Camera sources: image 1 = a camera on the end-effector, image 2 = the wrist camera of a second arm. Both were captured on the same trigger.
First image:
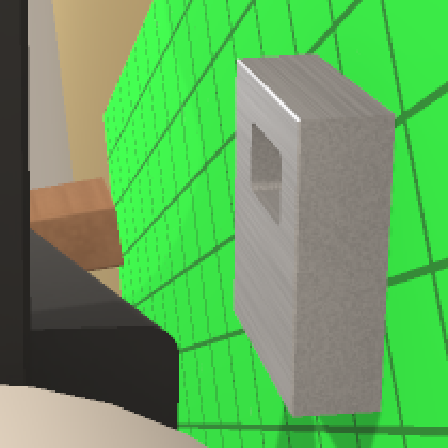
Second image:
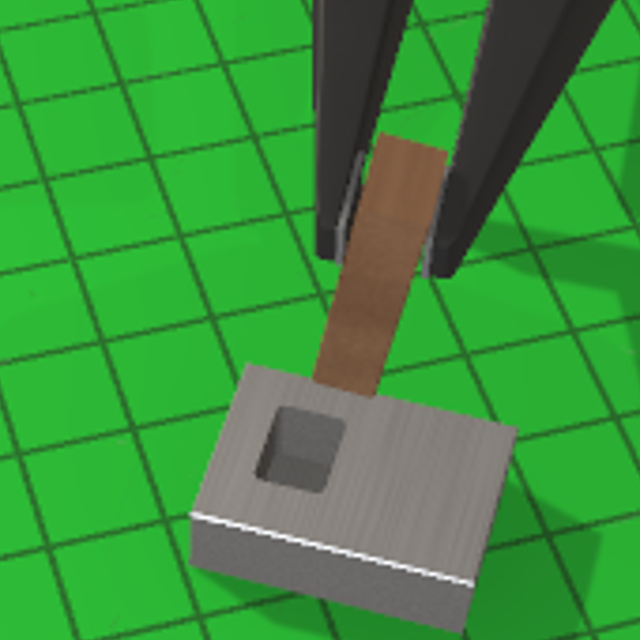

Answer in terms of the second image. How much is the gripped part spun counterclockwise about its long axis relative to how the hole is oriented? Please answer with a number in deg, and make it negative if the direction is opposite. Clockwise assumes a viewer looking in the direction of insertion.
3.4
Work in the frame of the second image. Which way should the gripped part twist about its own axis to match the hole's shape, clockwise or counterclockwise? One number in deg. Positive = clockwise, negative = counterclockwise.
3.4
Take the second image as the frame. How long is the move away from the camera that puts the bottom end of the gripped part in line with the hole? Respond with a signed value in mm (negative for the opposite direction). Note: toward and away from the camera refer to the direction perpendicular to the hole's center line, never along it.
1.1
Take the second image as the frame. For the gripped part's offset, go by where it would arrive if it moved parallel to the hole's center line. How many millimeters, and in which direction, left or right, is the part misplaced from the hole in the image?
6.3 mm, right
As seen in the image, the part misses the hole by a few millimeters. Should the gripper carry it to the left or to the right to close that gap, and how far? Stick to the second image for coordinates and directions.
To the left, 6.3 mm
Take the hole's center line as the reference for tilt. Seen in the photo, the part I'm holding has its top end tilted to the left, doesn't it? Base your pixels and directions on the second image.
No
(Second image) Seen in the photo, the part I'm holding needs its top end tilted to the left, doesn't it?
Yes
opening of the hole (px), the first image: [265, 172]
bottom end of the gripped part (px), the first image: [112, 220]
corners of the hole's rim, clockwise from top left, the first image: [251, 119], [281, 153], [280, 229], [250, 189]
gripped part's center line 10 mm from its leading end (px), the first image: [49, 230]
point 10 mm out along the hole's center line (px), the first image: [201, 176]
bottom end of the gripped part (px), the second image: [351, 354]
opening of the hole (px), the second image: [300, 448]
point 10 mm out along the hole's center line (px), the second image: [304, 407]
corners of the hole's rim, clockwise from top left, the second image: [278, 403], [348, 420], [323, 495], [252, 478]
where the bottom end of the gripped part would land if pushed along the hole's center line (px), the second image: [338, 458]
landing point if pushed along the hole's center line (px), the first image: [264, 210]
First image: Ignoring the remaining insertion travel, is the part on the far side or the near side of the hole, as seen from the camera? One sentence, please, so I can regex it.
It is on the far side.
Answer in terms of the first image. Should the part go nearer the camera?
Yes
